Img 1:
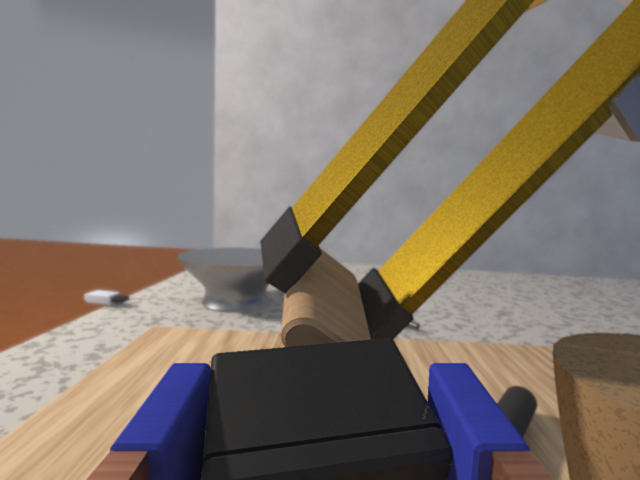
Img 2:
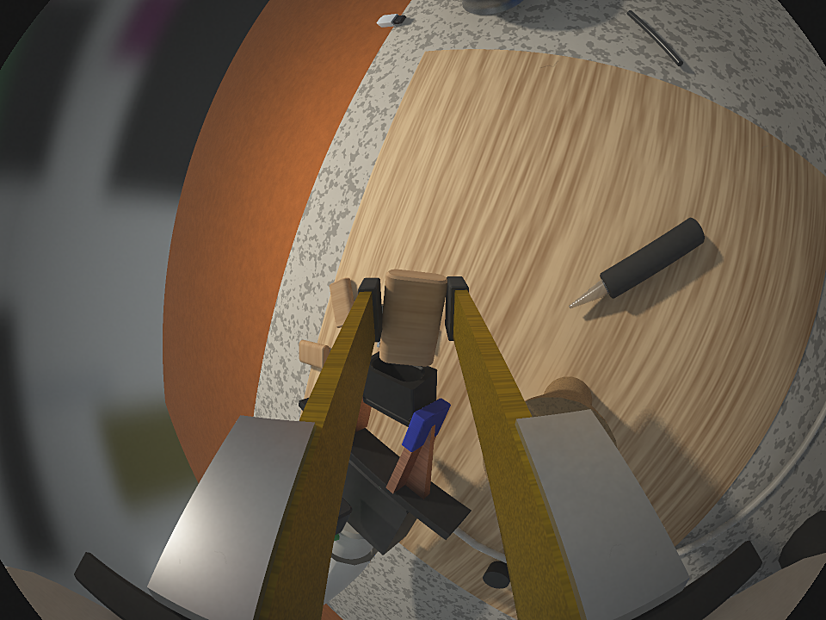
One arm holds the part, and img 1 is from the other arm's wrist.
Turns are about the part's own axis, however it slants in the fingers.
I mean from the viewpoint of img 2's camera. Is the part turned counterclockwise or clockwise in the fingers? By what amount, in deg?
clockwise, 0.3°
